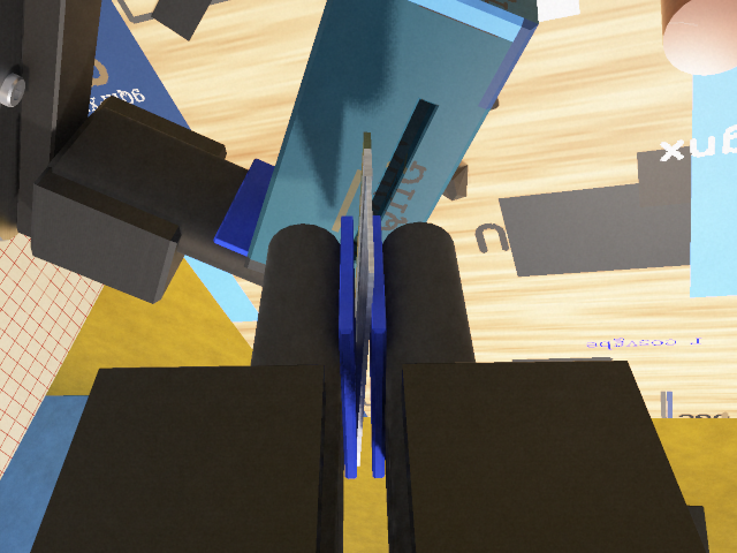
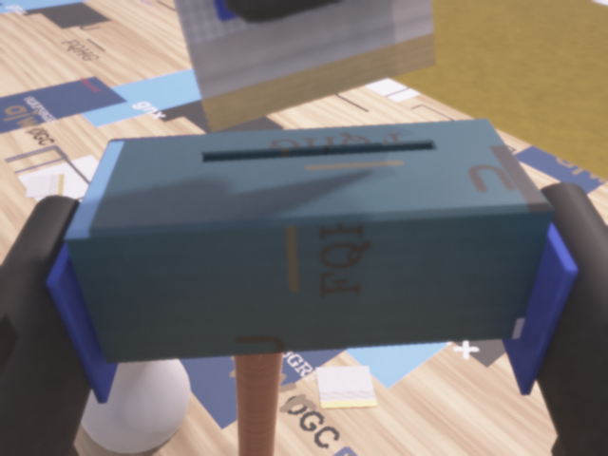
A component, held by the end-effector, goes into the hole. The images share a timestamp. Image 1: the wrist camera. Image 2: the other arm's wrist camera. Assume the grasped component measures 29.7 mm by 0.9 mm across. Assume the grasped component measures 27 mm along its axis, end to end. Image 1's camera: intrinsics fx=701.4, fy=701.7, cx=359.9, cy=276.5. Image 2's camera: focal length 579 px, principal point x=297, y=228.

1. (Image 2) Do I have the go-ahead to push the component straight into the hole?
Not yet. Tilt the component's rear end 9 degrees right and 5 degrees toward the camera, pivoting on its leading end. Twist it 16 degrees clockwise, as seen from its rear end. Move the component 1.2 mm left and 2.0 mm away from the camera. Then push it straight in.
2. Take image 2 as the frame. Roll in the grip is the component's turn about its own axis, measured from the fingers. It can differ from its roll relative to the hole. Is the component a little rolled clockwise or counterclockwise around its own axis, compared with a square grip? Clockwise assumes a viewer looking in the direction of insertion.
Clockwise
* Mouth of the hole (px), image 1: x=385, y=190
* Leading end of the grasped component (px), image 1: x=361, y=231
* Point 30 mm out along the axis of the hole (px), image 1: x=356, y=359
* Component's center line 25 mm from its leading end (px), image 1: x=363, y=370
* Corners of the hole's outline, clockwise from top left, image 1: x=419, y=100, x=436, y=106, x=358, y=263, x=345, y=258
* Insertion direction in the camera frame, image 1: [0.14, -0.72, 0.68]
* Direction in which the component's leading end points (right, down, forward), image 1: [-0.01, -0.64, 0.77]
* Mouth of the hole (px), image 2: x=317, y=150
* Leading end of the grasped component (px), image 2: x=326, y=96
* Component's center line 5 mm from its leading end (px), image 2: x=319, y=55
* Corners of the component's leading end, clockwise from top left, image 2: x=213, y=129, x=429, y=64, x=433, y=65, x=214, y=131
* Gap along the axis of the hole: 8.6 mm
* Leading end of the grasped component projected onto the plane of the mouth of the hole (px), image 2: x=326, y=158
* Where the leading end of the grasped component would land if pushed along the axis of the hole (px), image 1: x=369, y=191
